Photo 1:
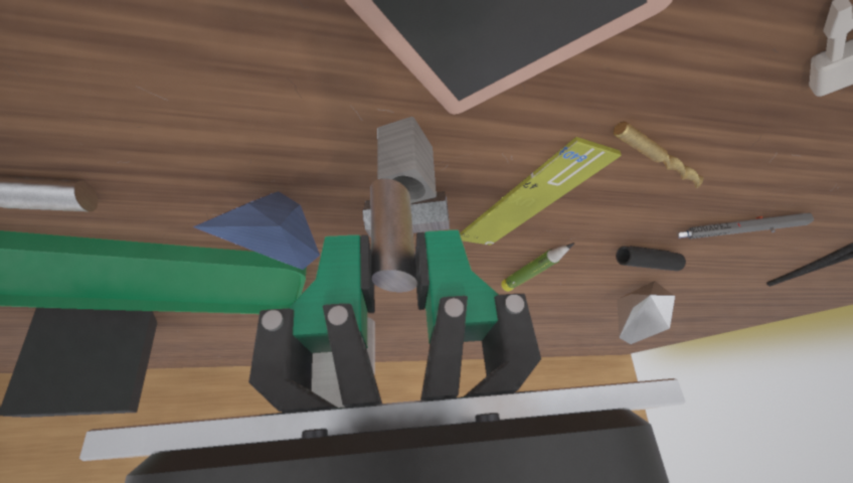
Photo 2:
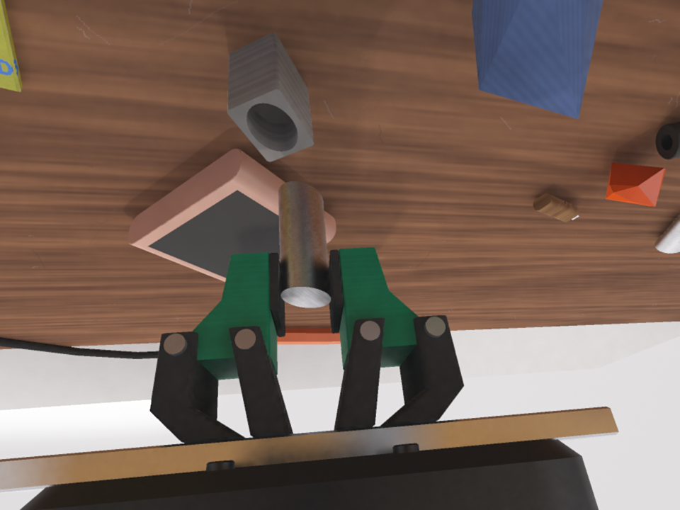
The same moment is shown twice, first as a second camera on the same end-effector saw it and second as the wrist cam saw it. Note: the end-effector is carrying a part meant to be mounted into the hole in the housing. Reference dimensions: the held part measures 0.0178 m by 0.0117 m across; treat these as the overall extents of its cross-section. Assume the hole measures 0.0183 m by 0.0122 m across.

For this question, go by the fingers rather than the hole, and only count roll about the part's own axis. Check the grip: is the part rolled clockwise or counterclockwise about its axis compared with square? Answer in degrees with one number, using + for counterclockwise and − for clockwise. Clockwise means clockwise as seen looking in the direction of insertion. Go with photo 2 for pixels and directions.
25
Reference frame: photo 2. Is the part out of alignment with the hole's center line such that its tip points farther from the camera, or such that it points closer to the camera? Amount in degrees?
closer, 5 deg
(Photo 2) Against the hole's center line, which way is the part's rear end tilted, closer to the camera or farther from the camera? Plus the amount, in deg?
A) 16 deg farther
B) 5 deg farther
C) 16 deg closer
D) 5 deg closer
B
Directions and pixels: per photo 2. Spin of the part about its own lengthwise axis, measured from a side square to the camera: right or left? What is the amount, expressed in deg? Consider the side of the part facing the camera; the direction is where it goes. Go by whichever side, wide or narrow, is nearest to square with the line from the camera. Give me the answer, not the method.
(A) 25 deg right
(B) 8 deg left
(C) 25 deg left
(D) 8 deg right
C
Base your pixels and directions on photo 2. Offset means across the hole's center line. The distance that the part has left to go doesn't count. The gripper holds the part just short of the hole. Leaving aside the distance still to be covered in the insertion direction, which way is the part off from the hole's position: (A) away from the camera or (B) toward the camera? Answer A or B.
A
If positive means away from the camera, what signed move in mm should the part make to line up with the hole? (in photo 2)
-15.7 mm
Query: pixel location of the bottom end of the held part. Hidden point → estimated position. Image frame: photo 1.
(390, 194)
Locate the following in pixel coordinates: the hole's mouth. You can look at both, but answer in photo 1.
(408, 188)
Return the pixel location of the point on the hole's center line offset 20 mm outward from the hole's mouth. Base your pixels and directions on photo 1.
(410, 236)
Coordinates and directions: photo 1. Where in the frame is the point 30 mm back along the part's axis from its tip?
(394, 277)
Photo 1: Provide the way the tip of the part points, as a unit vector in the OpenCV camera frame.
[-0.09, -0.87, 0.48]
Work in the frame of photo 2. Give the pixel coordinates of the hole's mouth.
(273, 128)
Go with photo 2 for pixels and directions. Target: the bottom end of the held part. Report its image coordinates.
(301, 198)
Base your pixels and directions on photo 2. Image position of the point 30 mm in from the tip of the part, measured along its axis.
(306, 293)
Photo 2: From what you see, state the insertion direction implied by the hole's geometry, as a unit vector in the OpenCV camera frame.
[-0.12, -0.86, 0.49]
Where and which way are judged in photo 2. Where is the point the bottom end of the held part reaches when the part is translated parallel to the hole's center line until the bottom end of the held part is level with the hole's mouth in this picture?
(298, 167)
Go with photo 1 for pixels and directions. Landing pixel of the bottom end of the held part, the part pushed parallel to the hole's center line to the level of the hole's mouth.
(390, 164)
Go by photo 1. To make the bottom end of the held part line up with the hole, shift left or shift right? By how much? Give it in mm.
right, 6.2 mm
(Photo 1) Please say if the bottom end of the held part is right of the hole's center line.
no
